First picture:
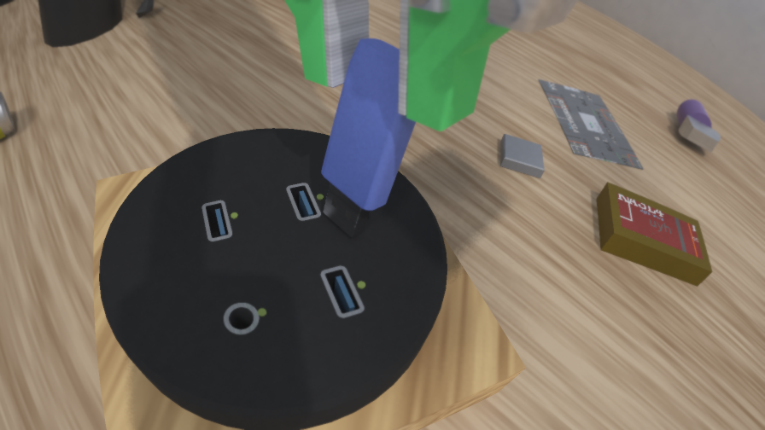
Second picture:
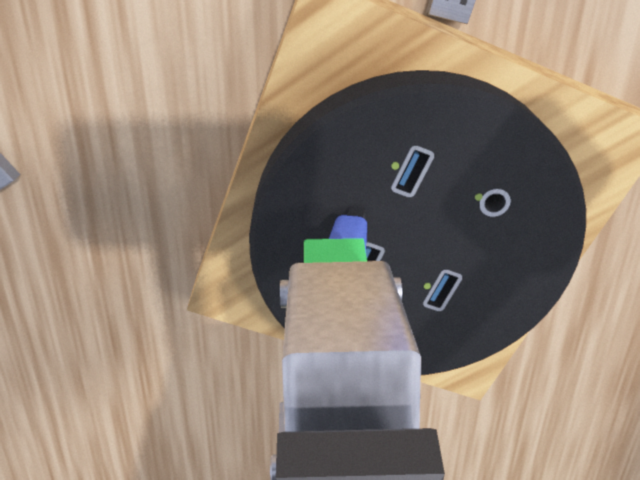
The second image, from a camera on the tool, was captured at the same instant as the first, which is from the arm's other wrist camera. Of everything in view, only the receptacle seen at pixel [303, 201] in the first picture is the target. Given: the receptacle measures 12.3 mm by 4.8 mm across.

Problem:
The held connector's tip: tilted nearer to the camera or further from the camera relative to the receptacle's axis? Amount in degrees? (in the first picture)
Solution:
Nearer, 8 deg
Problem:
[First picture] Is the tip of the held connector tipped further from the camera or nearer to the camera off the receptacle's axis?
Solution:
Nearer
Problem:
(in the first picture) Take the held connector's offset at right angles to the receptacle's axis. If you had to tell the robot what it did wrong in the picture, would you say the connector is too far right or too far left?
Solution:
I'd say it's too far right.
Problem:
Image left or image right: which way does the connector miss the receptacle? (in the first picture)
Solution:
Image right
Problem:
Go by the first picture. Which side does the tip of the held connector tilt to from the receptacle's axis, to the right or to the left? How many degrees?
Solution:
Left, 8 deg
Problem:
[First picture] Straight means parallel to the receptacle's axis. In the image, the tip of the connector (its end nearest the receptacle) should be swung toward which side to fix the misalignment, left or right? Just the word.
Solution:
right
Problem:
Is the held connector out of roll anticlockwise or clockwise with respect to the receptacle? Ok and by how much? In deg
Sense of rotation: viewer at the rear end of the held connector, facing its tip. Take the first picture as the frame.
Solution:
Anticlockwise, 22 deg
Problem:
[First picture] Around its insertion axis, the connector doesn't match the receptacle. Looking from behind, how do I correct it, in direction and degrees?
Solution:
Clockwise by 22°
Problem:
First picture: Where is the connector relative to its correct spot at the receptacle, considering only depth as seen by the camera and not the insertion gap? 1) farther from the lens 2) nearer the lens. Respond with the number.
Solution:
2
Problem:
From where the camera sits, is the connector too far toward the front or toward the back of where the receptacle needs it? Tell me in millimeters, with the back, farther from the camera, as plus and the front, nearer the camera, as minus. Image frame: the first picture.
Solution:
-8.0 mm
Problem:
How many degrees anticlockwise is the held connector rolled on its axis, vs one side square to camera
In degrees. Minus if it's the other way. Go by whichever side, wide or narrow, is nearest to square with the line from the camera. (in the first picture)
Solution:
-36
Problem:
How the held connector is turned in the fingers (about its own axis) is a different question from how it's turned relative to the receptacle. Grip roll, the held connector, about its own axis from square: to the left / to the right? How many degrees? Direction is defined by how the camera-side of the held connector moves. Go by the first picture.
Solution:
Right, 1 deg
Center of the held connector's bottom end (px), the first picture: (342, 222)
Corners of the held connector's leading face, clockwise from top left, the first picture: (322, 212), (333, 207), (362, 232), (351, 238)
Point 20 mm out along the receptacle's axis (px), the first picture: (304, 147)
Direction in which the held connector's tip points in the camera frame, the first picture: [-0.28, 0.75, 0.60]
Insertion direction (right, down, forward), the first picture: [-0.15, 0.66, 0.73]
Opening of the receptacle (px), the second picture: (365, 264)
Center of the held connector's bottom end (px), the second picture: (357, 225)
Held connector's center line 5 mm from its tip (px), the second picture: (354, 233)
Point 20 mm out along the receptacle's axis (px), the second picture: (370, 304)
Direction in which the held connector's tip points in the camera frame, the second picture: [0.20, -0.50, 0.85]
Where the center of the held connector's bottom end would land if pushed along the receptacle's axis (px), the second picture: (356, 223)
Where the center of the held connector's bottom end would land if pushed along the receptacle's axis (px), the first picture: (342, 224)
